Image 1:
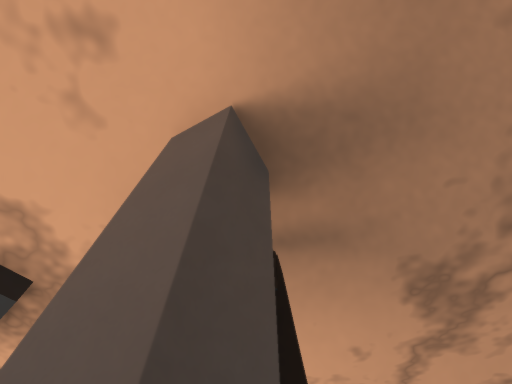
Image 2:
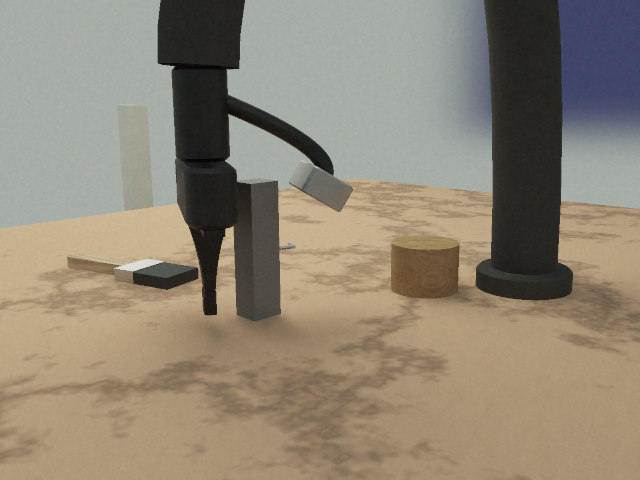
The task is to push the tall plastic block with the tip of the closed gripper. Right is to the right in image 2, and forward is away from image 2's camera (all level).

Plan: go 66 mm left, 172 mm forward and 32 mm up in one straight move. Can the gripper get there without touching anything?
Yes.
